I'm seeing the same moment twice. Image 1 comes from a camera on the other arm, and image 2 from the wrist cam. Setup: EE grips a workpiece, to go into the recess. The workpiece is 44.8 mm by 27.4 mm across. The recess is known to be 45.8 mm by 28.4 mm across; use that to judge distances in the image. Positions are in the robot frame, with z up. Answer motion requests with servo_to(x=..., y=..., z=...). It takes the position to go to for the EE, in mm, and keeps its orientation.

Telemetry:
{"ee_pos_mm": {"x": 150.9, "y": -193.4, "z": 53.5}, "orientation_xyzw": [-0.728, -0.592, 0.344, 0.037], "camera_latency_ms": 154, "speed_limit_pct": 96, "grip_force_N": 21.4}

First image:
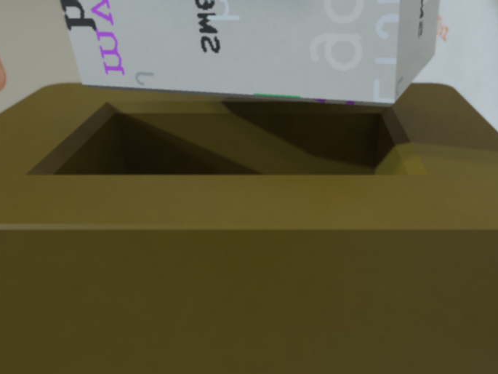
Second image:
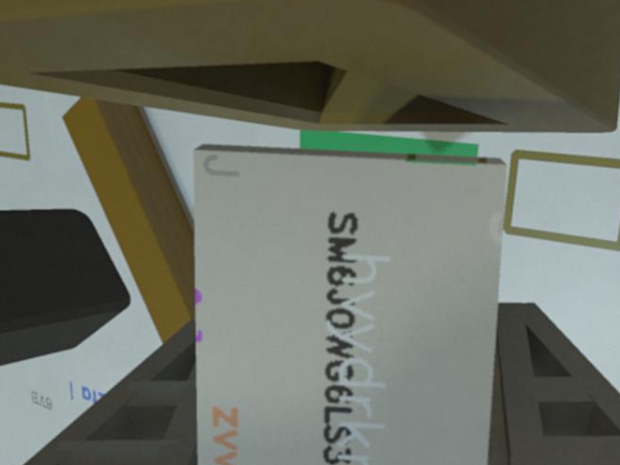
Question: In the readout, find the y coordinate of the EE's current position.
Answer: -193.4 mm
